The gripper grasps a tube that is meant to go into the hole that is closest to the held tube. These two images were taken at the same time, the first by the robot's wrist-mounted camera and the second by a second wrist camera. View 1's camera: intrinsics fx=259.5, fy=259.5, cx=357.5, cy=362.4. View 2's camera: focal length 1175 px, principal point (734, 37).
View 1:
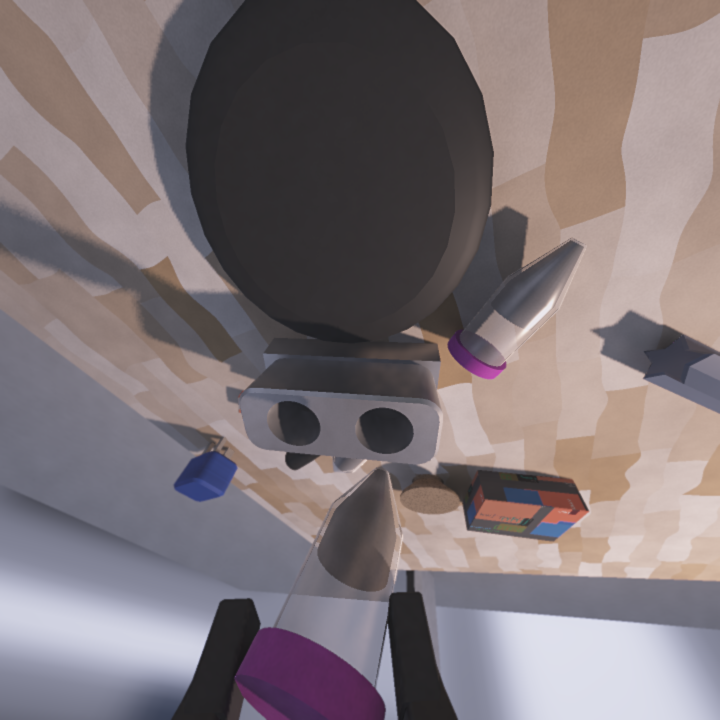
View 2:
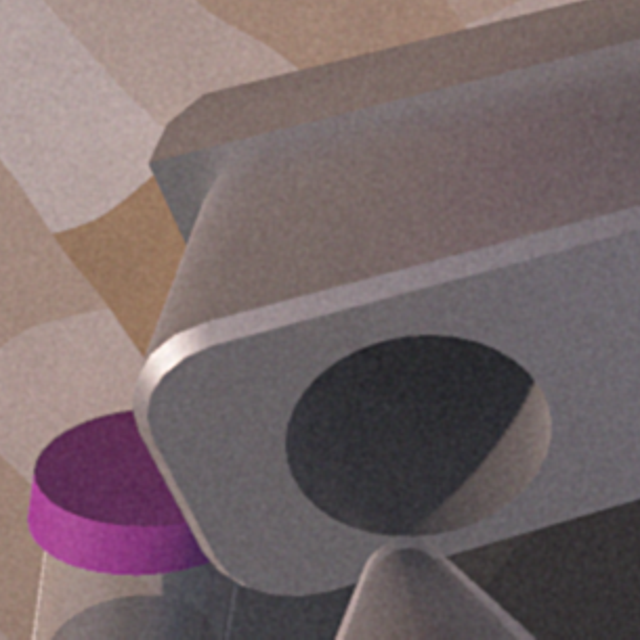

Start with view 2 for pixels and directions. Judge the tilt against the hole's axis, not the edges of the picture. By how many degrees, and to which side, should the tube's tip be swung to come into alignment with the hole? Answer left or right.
10 degrees, right
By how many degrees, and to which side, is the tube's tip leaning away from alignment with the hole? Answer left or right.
10 degrees, left
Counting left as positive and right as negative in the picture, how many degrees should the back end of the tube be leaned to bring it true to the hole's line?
10°
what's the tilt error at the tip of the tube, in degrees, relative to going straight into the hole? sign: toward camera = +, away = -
-3°
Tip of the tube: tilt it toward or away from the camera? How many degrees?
Toward, 3°
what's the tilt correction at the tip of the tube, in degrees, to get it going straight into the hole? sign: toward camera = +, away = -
+3°
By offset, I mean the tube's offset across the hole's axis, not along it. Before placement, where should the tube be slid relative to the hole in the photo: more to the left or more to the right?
It should be slid more to the right.
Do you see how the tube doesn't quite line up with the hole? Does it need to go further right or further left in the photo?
It needs to go further right.
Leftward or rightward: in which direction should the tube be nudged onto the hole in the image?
Rightward
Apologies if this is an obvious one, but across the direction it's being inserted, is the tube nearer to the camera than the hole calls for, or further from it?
nearer
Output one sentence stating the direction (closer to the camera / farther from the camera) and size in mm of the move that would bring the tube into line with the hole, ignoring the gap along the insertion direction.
Move it 4 mm farther from the camera.
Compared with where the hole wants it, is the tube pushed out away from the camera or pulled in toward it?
Pulled in
